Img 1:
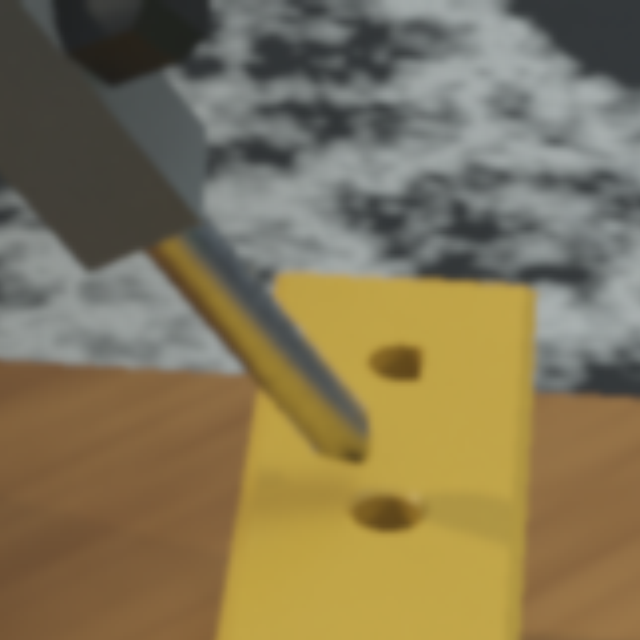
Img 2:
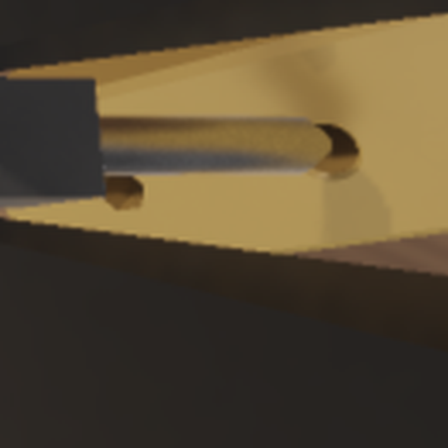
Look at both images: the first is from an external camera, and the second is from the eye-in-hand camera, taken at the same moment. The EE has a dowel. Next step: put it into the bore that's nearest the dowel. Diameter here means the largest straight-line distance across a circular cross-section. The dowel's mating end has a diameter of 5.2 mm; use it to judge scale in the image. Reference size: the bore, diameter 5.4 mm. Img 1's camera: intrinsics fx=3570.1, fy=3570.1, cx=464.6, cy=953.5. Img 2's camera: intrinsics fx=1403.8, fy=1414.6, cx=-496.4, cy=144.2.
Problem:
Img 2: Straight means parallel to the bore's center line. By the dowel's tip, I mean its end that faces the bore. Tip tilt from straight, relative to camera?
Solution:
10° away from the camera.

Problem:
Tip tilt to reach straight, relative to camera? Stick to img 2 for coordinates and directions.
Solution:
10° toward the camera.

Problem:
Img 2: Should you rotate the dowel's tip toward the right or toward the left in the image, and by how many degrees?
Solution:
Toward the left, 33°

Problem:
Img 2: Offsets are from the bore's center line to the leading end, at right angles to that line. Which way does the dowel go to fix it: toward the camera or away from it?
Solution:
Away from the camera, 2.9 mm.
